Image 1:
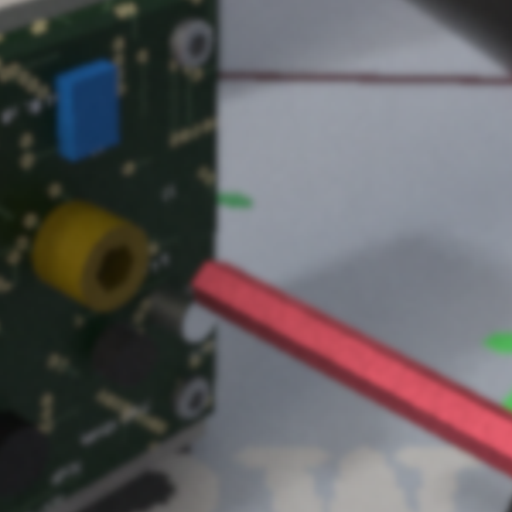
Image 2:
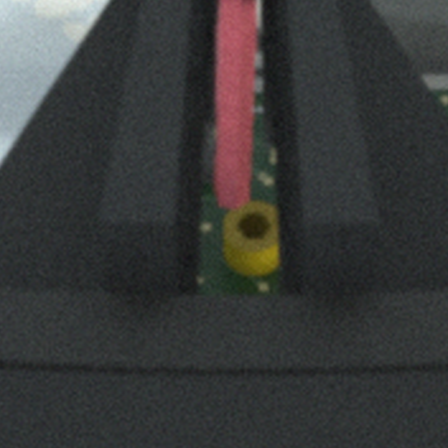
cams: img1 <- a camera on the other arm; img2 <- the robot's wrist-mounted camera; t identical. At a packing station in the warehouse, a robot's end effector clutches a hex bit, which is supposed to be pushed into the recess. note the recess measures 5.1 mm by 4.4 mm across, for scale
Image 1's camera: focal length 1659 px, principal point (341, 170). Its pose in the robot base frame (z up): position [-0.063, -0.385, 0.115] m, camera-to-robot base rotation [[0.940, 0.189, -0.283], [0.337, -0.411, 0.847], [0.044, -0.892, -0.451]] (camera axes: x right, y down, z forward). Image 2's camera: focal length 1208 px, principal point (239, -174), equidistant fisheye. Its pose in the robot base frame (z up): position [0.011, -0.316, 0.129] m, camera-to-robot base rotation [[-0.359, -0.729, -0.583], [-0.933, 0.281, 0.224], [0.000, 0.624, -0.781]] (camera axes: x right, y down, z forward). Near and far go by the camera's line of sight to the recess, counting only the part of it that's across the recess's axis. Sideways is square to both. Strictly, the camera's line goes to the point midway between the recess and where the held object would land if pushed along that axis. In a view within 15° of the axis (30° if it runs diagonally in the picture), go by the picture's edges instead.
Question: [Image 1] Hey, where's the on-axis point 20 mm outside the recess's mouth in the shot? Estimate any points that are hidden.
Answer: (272, 350)
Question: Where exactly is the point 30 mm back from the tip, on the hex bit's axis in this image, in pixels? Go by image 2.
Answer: (235, 51)
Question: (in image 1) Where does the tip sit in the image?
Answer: (208, 281)
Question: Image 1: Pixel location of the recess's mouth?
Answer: (115, 267)
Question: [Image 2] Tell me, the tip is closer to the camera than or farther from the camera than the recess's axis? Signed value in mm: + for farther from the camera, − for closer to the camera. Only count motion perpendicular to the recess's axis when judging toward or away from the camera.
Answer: -1.1
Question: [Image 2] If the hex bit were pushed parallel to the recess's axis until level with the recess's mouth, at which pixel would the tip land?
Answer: (232, 232)
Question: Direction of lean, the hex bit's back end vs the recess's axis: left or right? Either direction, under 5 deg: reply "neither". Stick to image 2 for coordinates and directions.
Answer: neither
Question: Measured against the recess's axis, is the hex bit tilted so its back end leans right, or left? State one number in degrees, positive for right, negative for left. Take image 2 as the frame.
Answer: +1
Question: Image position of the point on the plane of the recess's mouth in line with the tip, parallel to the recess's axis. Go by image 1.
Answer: (139, 246)
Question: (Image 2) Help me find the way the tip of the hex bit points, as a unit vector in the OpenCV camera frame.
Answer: [-0.02, 0.79, 0.62]
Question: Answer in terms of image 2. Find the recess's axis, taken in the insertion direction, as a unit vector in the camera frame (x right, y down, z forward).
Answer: [0.00, 0.78, 0.62]
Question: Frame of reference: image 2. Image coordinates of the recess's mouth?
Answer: (254, 226)
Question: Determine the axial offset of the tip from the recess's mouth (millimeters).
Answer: 9.1 mm
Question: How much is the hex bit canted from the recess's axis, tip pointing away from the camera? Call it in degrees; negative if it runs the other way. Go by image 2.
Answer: 0
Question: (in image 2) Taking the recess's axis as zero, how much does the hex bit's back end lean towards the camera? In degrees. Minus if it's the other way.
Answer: 0
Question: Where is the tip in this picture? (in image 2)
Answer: (232, 197)
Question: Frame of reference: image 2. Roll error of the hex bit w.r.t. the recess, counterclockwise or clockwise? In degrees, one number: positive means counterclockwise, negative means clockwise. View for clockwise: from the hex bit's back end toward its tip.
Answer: -18
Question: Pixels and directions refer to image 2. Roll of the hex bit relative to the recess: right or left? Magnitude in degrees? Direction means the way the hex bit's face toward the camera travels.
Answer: left, 18 deg
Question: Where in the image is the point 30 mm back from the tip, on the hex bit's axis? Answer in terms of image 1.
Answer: (467, 420)
